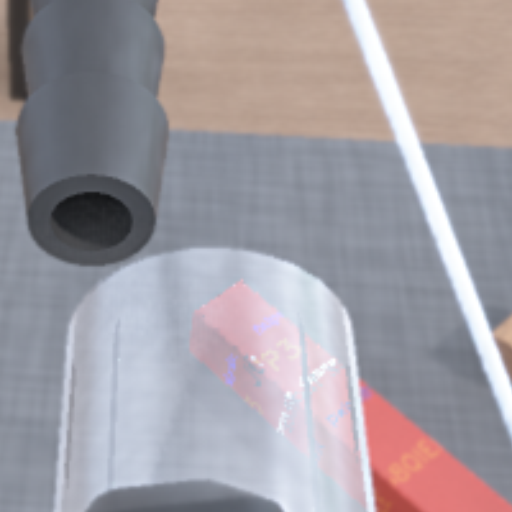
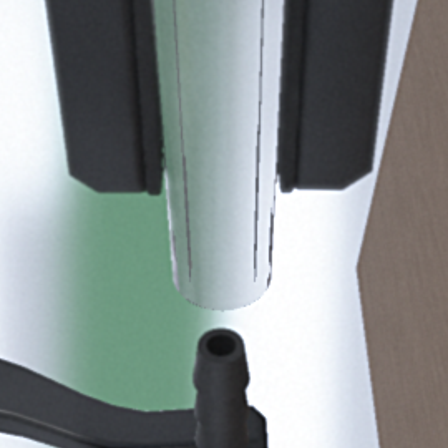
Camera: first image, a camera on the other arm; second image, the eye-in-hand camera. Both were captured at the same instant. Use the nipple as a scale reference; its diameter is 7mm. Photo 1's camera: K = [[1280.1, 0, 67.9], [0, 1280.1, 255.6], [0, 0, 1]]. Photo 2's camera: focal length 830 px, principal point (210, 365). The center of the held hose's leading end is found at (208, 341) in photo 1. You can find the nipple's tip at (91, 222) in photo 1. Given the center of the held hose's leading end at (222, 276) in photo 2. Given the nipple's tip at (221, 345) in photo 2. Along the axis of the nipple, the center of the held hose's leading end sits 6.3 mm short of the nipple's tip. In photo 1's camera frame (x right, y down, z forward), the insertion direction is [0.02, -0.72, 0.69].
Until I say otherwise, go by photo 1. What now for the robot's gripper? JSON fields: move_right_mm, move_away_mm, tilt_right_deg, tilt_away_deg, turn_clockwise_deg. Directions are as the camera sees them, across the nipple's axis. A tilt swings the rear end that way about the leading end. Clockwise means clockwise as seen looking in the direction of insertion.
{"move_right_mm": -4.6, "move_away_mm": -0.5, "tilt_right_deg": 2, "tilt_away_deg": 0, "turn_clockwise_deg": 0}
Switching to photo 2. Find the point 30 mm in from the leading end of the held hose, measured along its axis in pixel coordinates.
(218, 20)
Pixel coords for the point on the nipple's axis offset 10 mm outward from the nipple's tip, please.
(220, 280)
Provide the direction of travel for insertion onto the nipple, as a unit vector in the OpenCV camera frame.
[0.02, 0.65, 0.76]
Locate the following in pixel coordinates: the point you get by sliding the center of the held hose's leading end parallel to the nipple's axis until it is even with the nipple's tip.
(222, 315)
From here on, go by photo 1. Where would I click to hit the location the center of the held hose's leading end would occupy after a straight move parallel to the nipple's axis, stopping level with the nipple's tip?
(200, 227)
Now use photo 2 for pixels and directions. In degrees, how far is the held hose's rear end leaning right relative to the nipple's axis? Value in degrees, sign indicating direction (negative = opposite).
0
